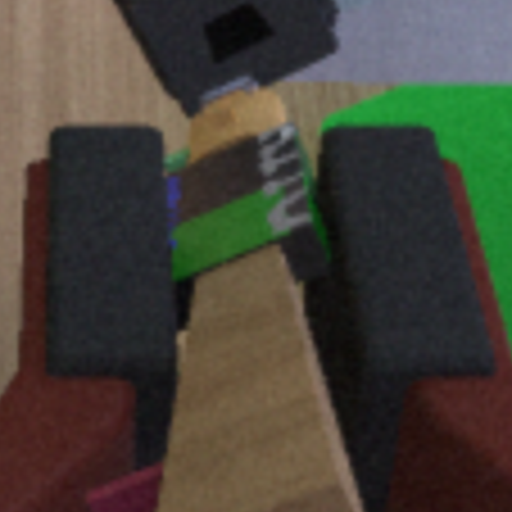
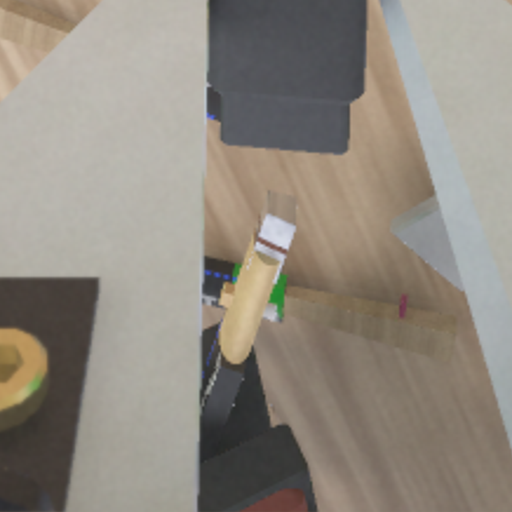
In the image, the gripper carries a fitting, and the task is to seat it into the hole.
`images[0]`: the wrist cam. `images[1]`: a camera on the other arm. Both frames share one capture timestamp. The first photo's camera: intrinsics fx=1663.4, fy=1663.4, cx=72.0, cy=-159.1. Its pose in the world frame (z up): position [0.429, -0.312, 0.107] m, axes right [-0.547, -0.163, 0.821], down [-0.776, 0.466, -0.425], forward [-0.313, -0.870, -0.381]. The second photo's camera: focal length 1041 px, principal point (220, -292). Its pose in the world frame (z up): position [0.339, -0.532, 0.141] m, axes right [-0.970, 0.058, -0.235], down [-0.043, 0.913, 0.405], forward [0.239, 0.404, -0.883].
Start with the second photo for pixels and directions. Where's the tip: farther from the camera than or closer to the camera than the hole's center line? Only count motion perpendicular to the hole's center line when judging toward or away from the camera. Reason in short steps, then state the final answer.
The second photo: tip at (282, 206), hole at (288, 113)
The first photo: tip at (234, 103), hole at (235, 31)
Let g be the gap along the axis, d the offset away from the second photo's camera, and s the offset to the right in the second photo
s ≈ -0.5 mm
In the second photo it looks 10.3 mm out along the axis: 0.87 g - 0.49 d = 10.3
In the first photo it looks -2.4 mm across the axis (right is positive): -1.0 d + 0.05 s = -2.4
Solving: g = 13.2 mm, d = 2.4 mm
Final answer: farther
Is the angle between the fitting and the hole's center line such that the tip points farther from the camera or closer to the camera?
closer
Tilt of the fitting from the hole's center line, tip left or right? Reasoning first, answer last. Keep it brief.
Tip at (282, 206)
30 mm back along its center line: (209, 410)
If it were straight, that would be at (278, 432)
The difference has a component of 69.3 px left
At about 8.12 px/mm, that's 69.3 / 8.12 = 8.5 mm
Its back end leans asin(8.5 / 30) = 16° that way, so its tip points right
Final answer: right
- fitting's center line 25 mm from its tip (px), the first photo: (239, 189)
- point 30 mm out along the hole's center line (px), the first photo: (301, 202)
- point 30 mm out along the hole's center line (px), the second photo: (283, 350)
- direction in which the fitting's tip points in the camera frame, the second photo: [0.29, -0.94, -0.20]
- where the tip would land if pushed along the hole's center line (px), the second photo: (284, 102)
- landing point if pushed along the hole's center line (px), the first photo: (210, 36)
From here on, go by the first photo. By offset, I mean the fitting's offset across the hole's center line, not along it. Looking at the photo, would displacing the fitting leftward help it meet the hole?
No
